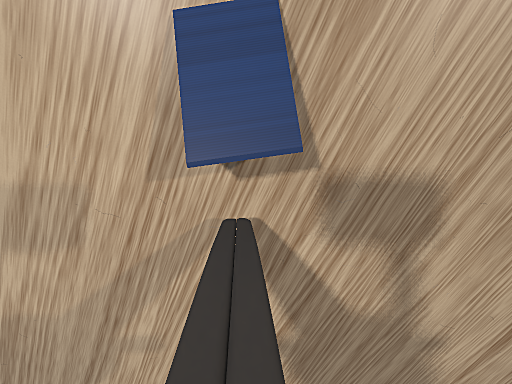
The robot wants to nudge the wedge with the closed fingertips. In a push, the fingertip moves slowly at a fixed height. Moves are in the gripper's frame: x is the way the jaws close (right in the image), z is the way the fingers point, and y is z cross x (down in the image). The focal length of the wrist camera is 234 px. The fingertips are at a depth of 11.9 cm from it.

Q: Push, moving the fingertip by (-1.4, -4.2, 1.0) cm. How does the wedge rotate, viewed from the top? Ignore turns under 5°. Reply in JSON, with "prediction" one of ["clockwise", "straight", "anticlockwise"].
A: {"prediction": "clockwise"}

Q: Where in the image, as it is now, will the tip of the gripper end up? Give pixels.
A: (202, 134)

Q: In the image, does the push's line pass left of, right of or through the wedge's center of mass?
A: Left of it
